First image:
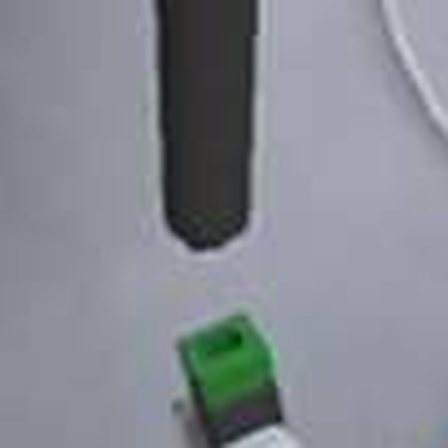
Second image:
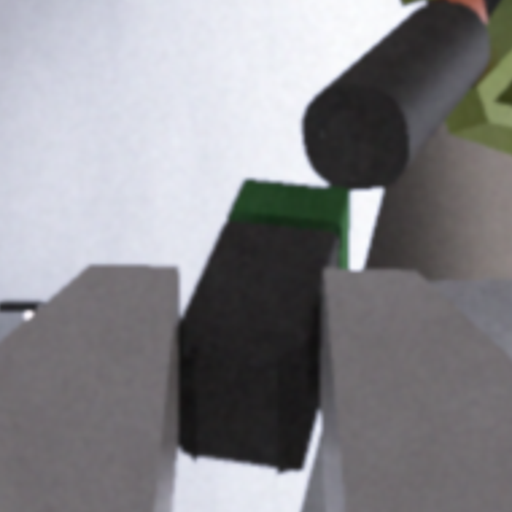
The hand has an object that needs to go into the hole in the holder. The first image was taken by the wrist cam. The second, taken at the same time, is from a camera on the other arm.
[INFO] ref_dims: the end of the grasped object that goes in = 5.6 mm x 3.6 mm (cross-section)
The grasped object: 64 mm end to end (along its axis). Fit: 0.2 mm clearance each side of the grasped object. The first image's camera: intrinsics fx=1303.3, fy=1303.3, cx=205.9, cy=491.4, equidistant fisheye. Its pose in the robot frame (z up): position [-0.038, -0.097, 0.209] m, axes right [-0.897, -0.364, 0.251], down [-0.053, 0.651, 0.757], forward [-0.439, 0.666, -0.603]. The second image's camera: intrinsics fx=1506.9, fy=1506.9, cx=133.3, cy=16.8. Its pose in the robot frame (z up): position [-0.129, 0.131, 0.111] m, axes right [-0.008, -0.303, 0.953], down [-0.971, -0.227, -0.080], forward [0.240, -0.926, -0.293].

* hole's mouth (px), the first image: (221, 344)
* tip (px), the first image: (206, 241)
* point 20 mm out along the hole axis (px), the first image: (193, 242)
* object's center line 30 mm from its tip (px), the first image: (206, 59)
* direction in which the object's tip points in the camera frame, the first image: [0.00, 0.52, 0.85]
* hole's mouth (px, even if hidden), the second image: (295, 241)
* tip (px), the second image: (340, 152)
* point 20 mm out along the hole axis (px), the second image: (331, 138)
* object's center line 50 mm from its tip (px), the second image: (447, 41)
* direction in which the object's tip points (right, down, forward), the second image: [-0.39, 0.19, -0.90]
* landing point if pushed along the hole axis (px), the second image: (306, 257)
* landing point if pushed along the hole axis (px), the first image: (233, 344)
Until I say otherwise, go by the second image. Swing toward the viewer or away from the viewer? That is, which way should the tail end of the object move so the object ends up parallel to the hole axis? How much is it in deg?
toward, 6°
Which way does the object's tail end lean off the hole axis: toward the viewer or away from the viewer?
away
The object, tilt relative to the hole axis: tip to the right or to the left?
left
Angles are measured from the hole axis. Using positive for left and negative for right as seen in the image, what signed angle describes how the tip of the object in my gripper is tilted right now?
9°
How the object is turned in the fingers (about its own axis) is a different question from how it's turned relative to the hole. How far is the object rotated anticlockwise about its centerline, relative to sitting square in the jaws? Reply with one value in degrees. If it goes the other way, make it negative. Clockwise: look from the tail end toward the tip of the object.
14
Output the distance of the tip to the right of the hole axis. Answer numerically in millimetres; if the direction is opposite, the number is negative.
1.2
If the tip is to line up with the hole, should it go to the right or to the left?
left
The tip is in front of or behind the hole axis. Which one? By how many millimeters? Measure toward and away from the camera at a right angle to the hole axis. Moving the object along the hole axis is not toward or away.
behind, 1.1 mm
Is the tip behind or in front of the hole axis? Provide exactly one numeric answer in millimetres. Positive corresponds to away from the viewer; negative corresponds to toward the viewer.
1.1
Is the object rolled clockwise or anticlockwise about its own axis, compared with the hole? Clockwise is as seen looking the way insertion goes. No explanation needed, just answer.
clockwise
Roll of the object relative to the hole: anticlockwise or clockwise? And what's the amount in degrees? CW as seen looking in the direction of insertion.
clockwise, 11°
